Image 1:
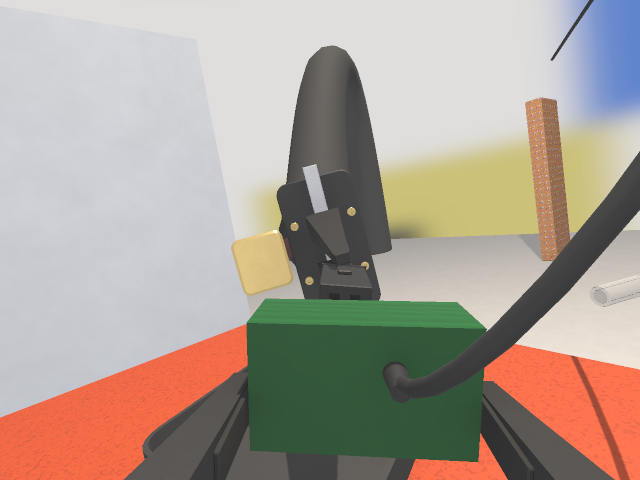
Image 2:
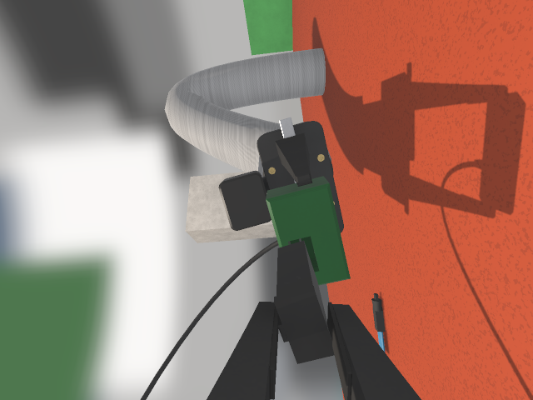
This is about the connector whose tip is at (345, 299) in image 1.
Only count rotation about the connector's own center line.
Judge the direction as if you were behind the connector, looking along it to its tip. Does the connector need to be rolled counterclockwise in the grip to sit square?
no
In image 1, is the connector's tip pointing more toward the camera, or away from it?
toward
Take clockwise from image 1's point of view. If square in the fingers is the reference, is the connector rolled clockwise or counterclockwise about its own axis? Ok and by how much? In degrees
clockwise, 18 degrees
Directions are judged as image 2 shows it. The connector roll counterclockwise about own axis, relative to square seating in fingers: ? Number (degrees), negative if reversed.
18
